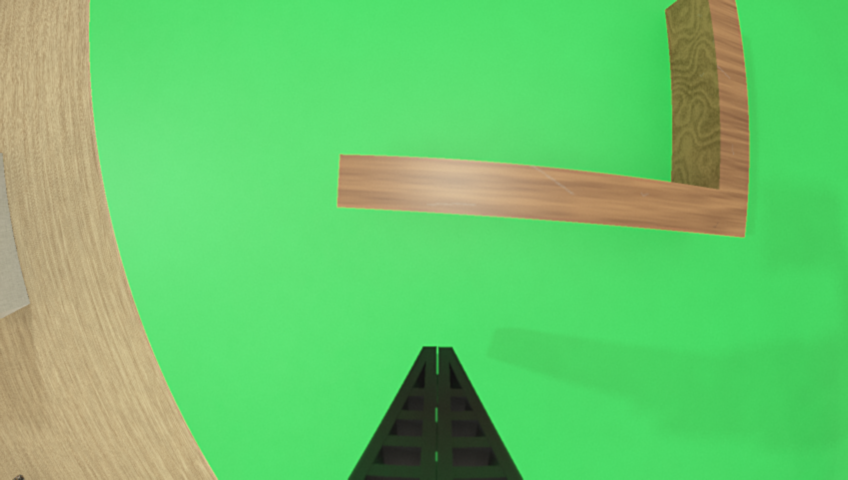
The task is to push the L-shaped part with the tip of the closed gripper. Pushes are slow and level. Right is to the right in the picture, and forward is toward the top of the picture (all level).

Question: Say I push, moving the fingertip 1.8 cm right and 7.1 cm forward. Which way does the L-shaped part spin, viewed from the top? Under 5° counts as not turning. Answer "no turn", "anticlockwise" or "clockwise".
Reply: clockwise

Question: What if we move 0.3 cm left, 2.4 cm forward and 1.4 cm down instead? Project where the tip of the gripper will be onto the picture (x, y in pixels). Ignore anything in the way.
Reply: (428, 276)

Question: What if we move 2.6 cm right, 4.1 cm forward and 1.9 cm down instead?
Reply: (516, 221)
